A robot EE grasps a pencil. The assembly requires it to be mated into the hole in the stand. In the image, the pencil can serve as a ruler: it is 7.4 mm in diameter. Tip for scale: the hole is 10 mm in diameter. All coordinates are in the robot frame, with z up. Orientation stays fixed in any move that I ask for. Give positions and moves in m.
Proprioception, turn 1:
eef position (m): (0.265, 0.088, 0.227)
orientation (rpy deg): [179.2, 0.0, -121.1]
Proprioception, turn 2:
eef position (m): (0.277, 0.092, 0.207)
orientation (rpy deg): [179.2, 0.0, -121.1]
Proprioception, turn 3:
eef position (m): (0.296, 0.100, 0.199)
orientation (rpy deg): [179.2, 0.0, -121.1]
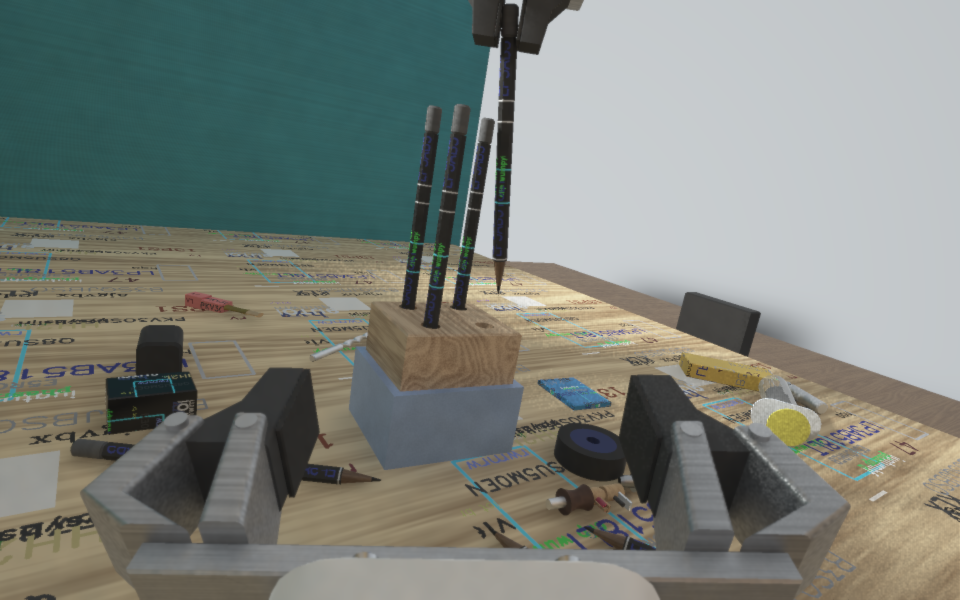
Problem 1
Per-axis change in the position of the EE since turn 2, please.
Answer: (0.019, 0.008, -0.008)
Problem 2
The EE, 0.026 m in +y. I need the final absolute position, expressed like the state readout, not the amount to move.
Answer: (0.296, 0.126, 0.199)
